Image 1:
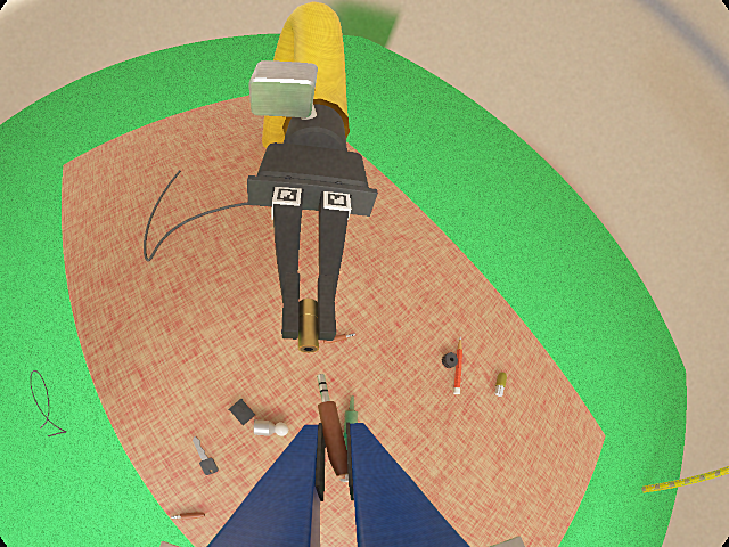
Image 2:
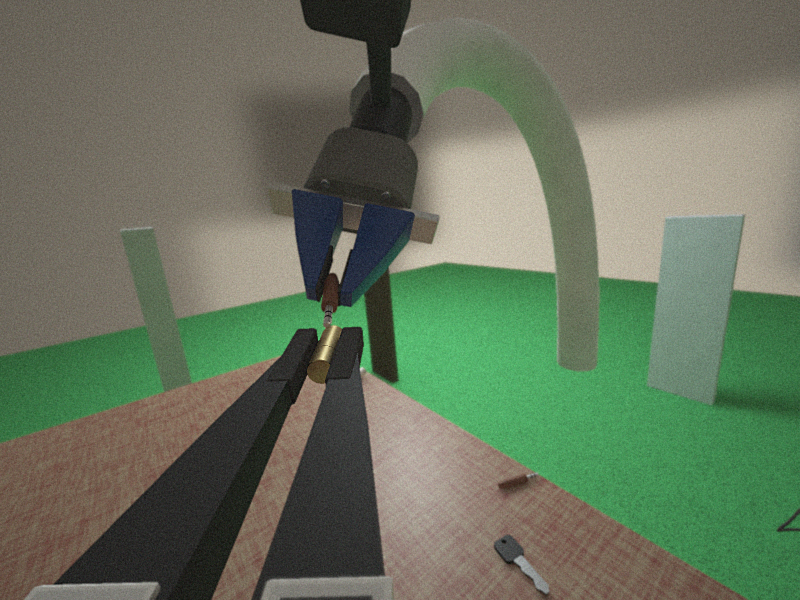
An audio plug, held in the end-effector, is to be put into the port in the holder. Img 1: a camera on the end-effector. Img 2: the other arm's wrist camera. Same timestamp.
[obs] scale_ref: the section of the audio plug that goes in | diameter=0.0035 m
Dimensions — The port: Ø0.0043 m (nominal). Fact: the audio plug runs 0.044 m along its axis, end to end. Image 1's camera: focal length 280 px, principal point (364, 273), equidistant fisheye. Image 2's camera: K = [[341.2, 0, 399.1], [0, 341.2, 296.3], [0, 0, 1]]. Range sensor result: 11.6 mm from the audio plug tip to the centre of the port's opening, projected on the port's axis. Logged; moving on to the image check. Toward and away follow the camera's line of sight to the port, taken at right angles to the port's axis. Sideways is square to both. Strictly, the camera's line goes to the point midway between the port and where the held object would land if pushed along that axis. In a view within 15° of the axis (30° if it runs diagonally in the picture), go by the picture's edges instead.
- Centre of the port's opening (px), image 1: (308, 349)
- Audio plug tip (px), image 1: (320, 374)
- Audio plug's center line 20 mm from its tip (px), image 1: (329, 418)
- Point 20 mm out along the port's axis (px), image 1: (309, 393)
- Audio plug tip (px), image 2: (327, 325)
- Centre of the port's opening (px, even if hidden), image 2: (334, 336)
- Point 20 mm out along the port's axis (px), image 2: (342, 314)
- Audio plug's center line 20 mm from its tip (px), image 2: (330, 300)
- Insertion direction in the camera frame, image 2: [0.00, 0.37, -0.93]
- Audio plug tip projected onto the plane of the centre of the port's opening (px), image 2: (321, 339)
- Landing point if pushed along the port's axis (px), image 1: (319, 350)

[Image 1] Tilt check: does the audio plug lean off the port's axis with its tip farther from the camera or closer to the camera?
Farther

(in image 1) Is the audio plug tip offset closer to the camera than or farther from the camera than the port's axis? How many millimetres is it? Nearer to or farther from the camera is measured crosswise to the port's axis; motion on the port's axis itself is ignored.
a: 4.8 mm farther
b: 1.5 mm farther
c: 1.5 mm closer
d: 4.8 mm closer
b

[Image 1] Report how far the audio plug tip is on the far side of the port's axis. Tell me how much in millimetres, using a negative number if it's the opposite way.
1.5

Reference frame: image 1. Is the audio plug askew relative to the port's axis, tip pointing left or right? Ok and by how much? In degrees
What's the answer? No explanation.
7° left

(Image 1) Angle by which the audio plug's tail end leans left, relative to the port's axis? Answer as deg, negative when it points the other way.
-7
